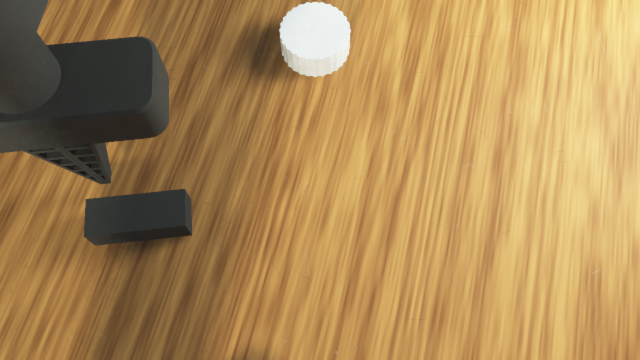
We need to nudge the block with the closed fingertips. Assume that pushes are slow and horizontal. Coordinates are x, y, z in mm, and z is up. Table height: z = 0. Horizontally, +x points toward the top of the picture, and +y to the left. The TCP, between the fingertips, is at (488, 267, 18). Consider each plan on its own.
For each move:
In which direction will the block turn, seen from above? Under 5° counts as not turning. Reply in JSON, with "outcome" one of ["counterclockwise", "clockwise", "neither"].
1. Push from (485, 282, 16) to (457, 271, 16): {"outcome": "counterclockwise"}
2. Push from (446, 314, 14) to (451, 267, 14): {"outcome": "neither"}
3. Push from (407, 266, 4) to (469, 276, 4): {"outcome": "clockwise"}
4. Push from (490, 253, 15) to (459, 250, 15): {"outcome": "counterclockwise"}
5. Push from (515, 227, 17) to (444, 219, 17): {"outcome": "clockwise"}
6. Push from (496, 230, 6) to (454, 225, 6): {"outcome": "clockwise"}
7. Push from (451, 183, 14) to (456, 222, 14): {"outcome": "neither"}
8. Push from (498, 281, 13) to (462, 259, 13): {"outcome": "counterclockwise"}
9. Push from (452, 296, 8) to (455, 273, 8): {"outcome": "neither"}
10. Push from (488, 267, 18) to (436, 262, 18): {"outcome": "counterclockwise"}
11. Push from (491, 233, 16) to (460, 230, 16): {"outcome": "clockwise"}
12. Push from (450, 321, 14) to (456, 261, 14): {"outcome": "neither"}
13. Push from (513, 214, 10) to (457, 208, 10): {"outcome": "clockwise"}
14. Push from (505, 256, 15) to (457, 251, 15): {"outcome": "counterclockwise"}
